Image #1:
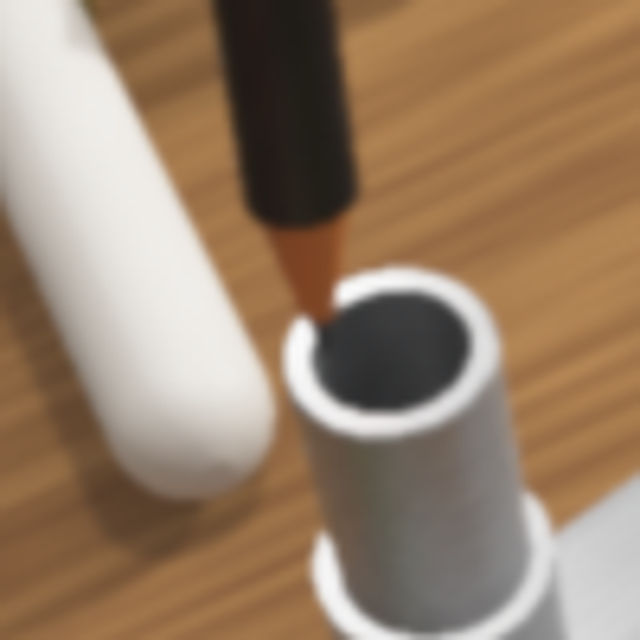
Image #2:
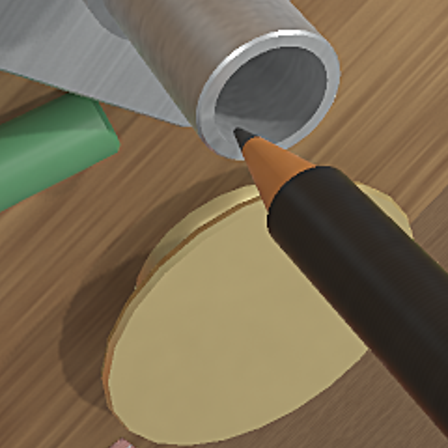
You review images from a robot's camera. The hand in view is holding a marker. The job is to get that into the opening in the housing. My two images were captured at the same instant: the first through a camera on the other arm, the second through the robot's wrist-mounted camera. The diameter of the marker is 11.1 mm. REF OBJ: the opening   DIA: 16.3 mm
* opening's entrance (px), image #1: (390, 350)
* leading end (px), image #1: (324, 350)
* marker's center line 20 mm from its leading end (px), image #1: (300, 189)
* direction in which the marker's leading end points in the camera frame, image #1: [0.06, 0.73, 0.68]
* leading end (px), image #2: (237, 131)
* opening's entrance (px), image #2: (272, 98)
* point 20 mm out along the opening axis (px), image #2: (348, 190)
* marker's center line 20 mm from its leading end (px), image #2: (311, 209)
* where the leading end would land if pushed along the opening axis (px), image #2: (231, 123)
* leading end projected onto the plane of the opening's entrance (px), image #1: (327, 361)
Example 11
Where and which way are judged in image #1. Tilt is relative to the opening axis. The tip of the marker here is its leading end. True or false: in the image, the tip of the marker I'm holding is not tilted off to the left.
False
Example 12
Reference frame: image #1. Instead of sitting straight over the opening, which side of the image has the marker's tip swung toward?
Left
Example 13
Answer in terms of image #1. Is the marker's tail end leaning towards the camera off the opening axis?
no
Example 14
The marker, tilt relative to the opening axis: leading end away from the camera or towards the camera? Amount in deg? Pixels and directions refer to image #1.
7.8 degrees towards
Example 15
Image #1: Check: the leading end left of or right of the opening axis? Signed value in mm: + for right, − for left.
-6.1
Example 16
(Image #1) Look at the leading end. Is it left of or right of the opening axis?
left
